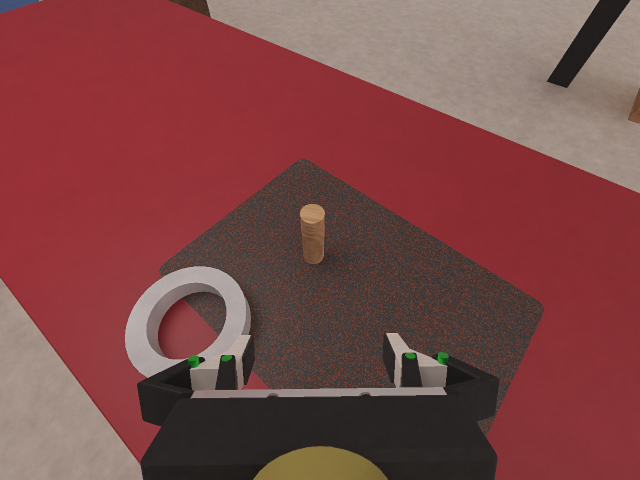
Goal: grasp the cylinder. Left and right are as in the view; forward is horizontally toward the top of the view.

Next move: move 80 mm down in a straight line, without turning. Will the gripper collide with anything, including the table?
No
